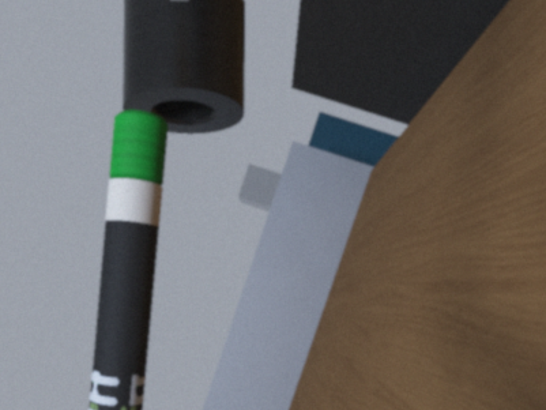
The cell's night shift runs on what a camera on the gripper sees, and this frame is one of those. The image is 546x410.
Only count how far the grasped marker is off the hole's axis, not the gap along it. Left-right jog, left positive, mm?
-9.7 mm
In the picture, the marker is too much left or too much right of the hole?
Too much left
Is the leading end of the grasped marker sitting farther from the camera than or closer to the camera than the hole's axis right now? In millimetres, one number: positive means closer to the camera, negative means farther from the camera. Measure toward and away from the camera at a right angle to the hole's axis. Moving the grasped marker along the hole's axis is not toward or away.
12.7
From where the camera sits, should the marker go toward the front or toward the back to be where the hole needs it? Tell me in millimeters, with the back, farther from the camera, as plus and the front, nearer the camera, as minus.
+12.7 mm
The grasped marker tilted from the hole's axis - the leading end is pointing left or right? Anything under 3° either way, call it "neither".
right
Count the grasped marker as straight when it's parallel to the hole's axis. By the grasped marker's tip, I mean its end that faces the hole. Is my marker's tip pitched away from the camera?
No.
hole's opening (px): (184, 113)
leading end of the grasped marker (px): (142, 117)
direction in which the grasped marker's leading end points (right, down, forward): [0.10, -0.99, -0.04]
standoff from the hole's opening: 6.4 mm
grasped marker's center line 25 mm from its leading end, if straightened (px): (140, 231)
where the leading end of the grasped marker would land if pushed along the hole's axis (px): (142, 88)
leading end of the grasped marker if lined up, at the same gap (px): (183, 139)
